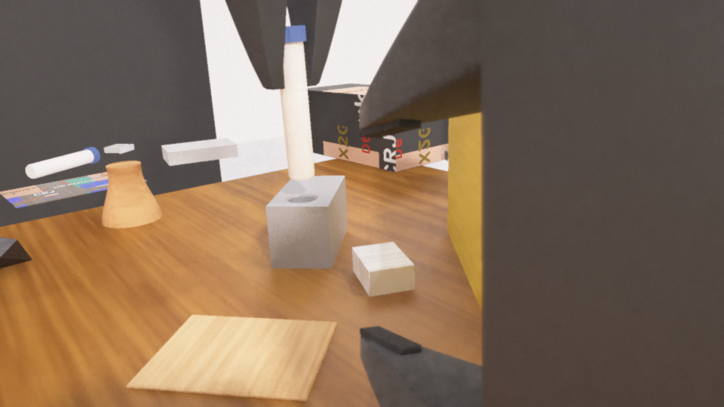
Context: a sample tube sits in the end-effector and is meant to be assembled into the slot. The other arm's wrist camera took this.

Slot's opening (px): (302, 198)
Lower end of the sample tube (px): (301, 176)
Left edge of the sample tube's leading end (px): (290, 177)
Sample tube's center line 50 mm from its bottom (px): (290, 59)
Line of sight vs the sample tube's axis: 73.3°
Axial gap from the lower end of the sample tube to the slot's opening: 1.10 cm
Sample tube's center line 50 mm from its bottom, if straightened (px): (293, 59)
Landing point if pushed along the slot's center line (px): (303, 200)
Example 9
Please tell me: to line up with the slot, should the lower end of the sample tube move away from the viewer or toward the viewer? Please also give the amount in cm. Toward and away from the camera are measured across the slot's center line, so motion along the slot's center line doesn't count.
Away, 0.40 cm
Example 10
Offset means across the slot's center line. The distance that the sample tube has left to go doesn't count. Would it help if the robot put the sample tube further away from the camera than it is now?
Yes
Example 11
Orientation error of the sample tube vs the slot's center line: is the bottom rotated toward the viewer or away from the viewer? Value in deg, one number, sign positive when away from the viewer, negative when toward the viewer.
+2.5
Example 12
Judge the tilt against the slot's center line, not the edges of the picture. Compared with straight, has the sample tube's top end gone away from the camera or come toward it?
Toward
